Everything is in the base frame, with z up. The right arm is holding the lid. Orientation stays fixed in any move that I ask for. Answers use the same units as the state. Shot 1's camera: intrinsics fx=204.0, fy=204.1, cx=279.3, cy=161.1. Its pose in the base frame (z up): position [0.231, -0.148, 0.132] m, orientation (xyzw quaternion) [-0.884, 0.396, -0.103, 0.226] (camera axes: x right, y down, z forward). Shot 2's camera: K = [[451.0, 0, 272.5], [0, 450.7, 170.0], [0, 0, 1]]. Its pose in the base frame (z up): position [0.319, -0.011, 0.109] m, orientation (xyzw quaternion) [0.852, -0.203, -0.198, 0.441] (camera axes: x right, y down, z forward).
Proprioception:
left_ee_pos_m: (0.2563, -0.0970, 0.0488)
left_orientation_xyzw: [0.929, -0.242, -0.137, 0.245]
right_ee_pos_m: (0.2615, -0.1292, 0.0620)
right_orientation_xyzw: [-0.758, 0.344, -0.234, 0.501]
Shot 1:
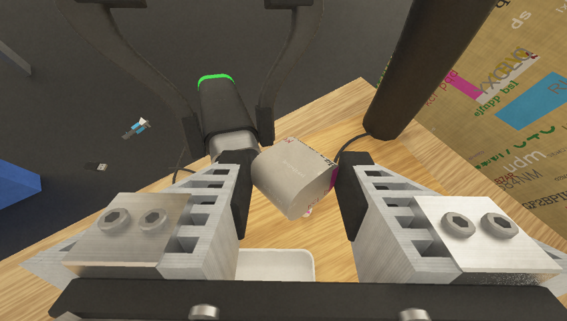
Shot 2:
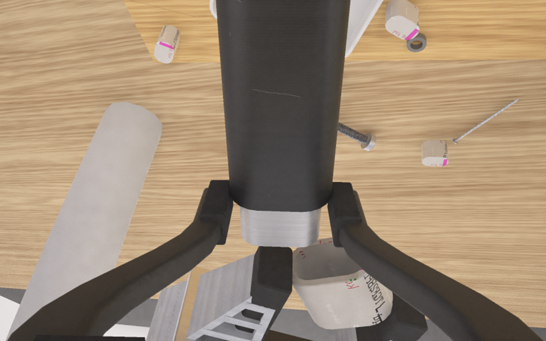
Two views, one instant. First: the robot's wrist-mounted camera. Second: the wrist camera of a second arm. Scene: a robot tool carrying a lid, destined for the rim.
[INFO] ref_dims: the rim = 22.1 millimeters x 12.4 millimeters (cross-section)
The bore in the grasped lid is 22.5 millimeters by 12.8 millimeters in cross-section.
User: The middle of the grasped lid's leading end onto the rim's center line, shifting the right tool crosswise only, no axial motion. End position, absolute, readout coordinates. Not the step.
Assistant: (0.2484, -0.1225, 0.0610)
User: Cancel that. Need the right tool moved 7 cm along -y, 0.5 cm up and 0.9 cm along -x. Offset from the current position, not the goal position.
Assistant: (-0.0090, -0.0700, 0.0050)
